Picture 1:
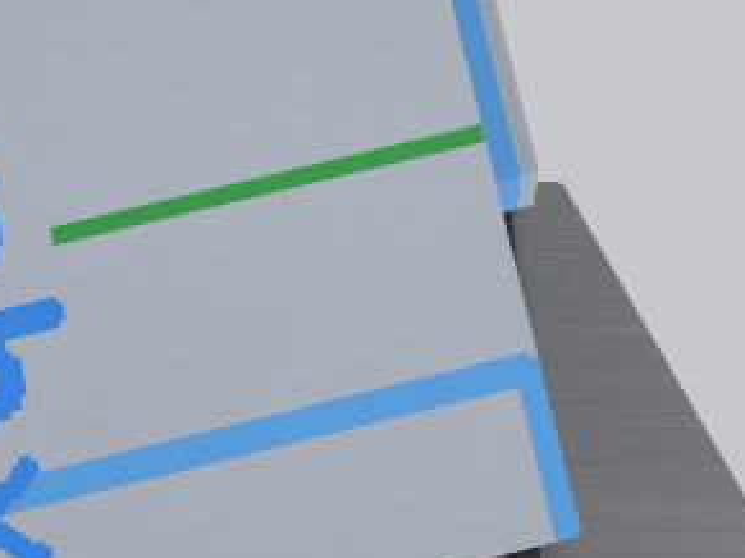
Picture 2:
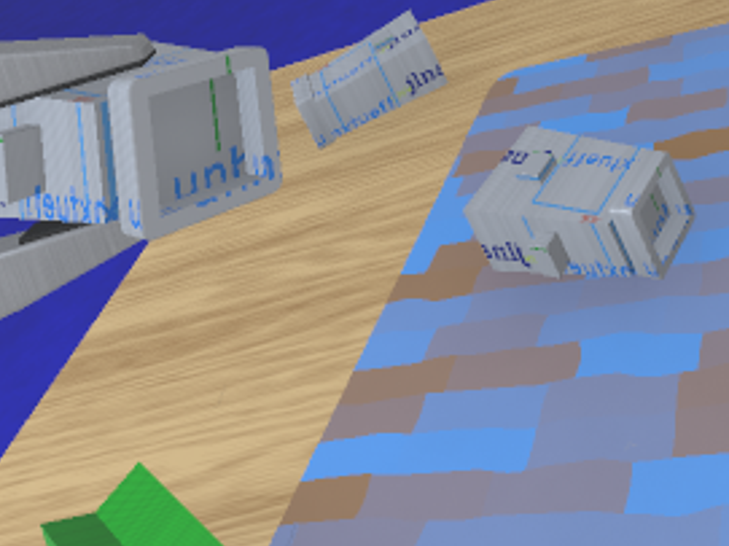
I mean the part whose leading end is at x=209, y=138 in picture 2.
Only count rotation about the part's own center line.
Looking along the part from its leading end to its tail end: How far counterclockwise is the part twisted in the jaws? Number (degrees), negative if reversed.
-14
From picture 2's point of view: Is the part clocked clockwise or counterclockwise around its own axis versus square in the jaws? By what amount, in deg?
clockwise, 14°
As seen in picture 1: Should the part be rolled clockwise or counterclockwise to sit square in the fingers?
clockwise
